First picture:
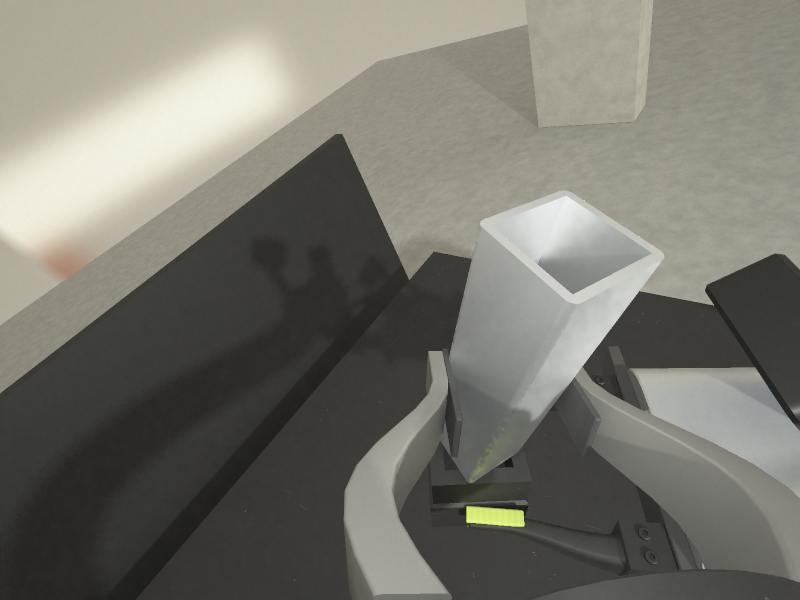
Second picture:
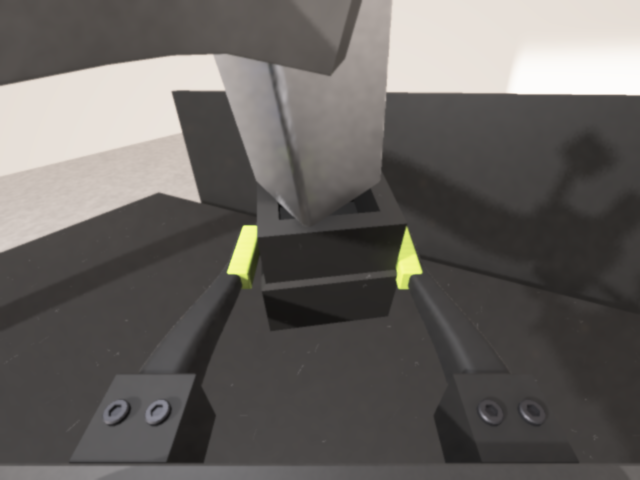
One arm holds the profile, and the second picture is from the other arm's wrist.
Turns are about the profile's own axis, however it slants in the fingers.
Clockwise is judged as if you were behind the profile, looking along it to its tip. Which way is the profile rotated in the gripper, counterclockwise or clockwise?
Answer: Counterclockwise
